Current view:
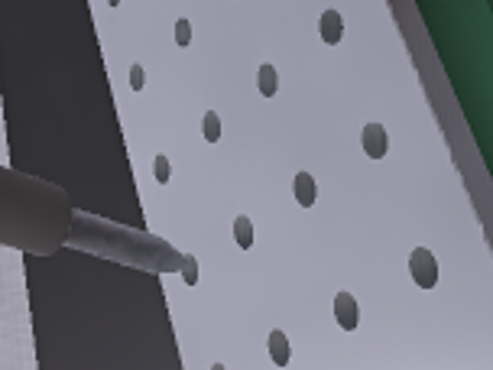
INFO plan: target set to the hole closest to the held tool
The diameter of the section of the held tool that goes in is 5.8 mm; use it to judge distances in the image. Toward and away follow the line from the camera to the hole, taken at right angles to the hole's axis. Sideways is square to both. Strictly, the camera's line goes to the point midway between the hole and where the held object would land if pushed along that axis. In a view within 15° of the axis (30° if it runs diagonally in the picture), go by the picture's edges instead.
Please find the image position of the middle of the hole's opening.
(423, 268)
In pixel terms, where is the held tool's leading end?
(194, 267)
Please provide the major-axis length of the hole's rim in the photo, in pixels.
44 px
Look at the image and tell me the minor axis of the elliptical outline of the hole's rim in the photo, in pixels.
28 px
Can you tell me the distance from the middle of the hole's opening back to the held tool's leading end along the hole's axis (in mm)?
45 mm
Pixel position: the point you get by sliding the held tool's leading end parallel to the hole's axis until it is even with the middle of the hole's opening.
(417, 260)
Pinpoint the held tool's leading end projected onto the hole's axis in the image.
(199, 275)
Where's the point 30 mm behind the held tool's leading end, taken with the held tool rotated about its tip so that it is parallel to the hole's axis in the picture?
(26, 272)
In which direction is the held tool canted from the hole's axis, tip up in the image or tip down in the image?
down
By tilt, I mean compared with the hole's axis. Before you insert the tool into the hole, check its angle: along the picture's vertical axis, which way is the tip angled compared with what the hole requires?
Down
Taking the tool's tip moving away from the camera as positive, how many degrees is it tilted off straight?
14.3°
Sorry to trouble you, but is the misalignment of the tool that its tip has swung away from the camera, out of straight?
Yes
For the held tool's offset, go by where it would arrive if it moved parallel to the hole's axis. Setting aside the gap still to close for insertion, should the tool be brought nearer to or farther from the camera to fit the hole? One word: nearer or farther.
nearer
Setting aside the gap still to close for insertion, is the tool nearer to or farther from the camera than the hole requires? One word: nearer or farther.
farther
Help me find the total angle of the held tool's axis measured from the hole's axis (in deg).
19.5°
